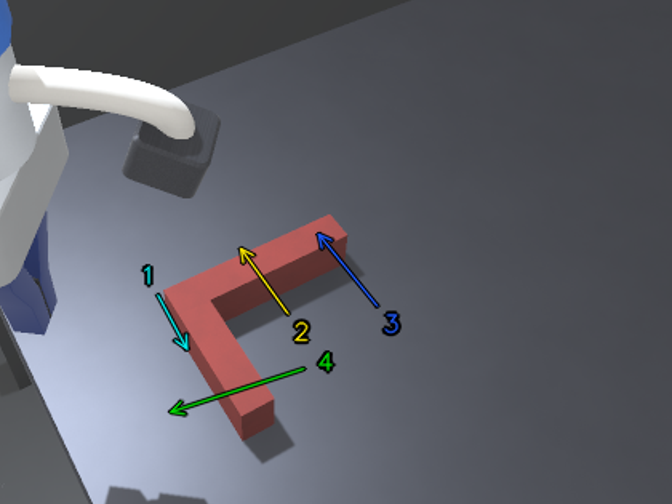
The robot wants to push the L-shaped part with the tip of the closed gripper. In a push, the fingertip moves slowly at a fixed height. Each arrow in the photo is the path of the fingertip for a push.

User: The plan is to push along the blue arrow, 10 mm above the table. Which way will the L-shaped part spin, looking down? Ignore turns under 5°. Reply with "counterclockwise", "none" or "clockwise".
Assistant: counterclockwise
